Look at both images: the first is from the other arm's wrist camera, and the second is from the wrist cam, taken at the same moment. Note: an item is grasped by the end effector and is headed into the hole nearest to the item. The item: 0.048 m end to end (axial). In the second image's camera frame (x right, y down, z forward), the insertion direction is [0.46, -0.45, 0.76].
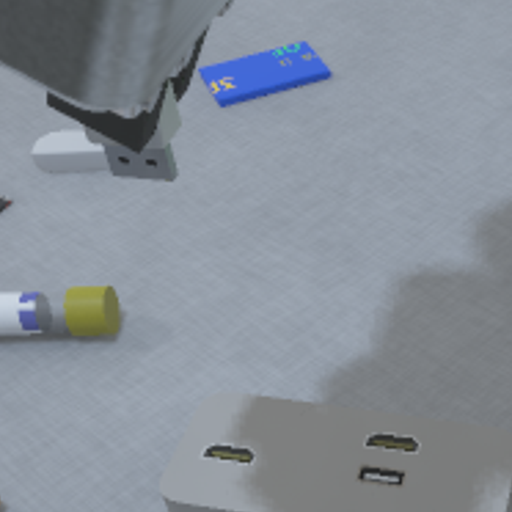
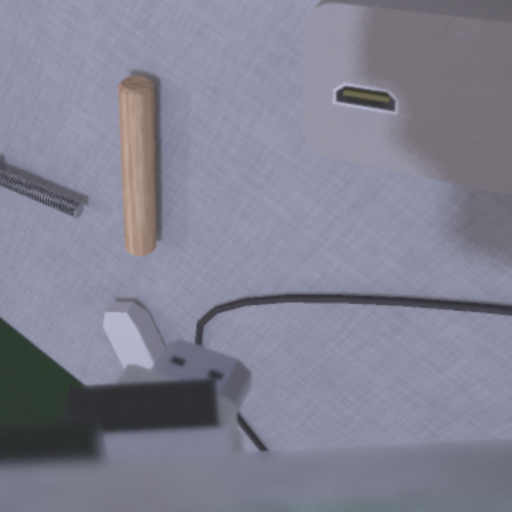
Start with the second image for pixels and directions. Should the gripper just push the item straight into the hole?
Yes. It's lined up and straight, so slide it straight in.
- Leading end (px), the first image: (147, 173)
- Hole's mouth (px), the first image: (229, 453)
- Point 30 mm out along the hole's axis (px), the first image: (206, 375)
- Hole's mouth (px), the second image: (365, 97)
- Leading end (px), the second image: (209, 358)
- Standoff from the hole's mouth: 8.85 cm
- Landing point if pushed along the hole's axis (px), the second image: (365, 97)
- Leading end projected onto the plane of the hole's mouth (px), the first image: (229, 453)
